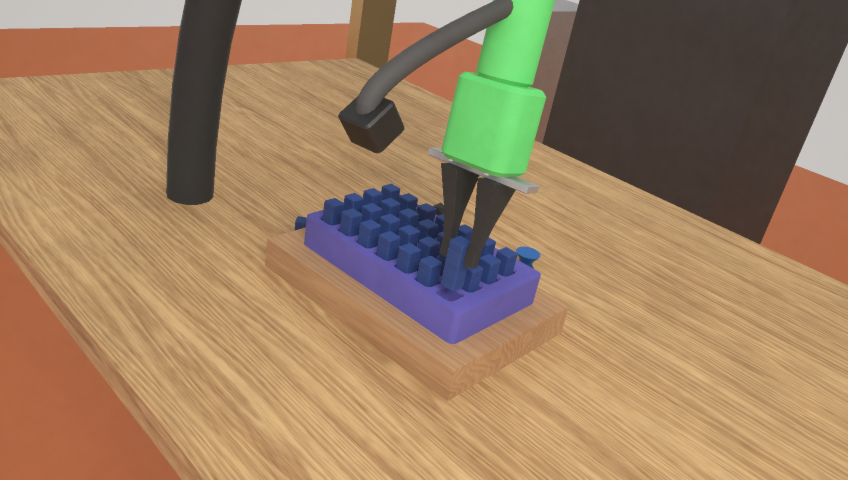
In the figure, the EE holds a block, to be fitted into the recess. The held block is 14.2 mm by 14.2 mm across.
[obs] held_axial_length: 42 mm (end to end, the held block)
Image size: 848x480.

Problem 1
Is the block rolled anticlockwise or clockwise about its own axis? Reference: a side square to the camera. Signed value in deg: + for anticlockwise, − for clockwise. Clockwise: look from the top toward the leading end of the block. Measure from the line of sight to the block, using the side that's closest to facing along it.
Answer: -35
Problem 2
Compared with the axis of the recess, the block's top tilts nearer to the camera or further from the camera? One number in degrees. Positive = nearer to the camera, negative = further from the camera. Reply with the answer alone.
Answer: 0
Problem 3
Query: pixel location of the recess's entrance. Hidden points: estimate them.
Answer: [449, 292]
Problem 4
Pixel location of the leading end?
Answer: [451, 286]
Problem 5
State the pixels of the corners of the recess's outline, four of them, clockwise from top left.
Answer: [434, 291], [448, 284], [464, 294], [450, 301]
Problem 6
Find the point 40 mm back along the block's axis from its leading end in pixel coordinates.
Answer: [461, 242]
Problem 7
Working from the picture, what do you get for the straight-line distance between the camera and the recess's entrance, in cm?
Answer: 58.6 cm
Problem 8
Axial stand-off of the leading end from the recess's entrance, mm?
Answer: 7.0 mm
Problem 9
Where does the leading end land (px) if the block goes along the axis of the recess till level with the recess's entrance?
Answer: [449, 293]
